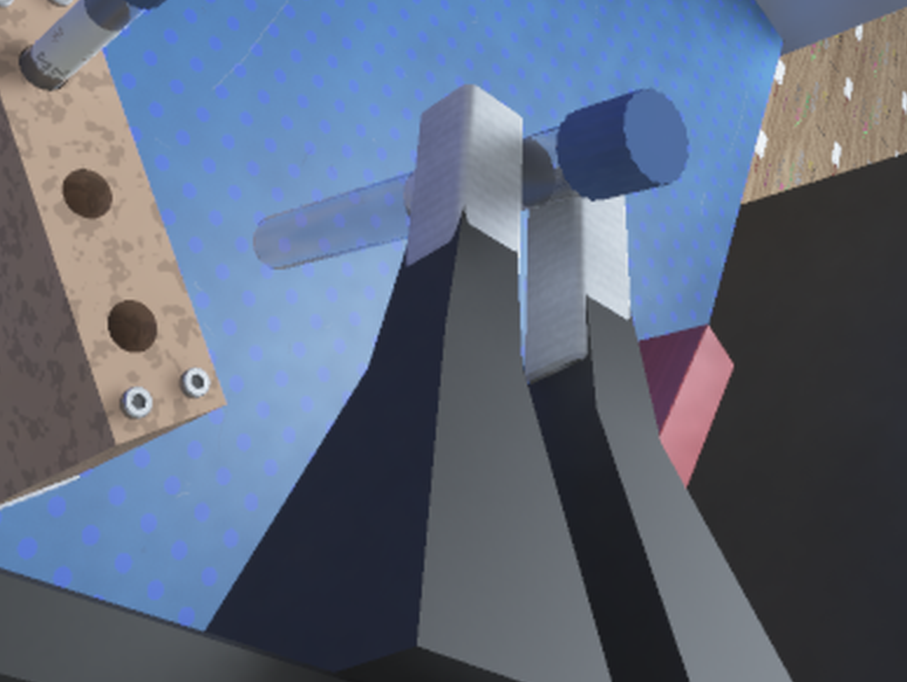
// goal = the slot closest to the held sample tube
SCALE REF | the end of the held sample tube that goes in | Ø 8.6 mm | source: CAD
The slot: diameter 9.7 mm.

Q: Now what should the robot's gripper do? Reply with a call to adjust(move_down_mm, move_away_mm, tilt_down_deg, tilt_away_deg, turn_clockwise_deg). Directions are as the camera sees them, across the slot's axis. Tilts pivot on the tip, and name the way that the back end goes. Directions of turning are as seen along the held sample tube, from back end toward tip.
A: adjust(-0.1, 0.2, -8, 10, 0)
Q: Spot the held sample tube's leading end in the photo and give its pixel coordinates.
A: (274, 242)
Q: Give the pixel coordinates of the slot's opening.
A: (132, 326)
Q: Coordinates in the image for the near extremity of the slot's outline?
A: (111, 338)
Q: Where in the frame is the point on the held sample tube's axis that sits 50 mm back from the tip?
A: (488, 183)
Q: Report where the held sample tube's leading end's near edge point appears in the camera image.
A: (255, 253)
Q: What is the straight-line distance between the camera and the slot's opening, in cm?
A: 22.0 cm
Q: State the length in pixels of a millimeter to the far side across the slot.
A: 5.0
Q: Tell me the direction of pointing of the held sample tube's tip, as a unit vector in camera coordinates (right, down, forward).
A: [-0.67, 0.23, 0.70]
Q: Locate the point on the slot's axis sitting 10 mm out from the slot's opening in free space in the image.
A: (163, 308)
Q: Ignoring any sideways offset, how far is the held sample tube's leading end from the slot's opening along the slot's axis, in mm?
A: 42.6 mm
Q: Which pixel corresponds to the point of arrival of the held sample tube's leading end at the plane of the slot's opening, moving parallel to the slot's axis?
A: (132, 327)
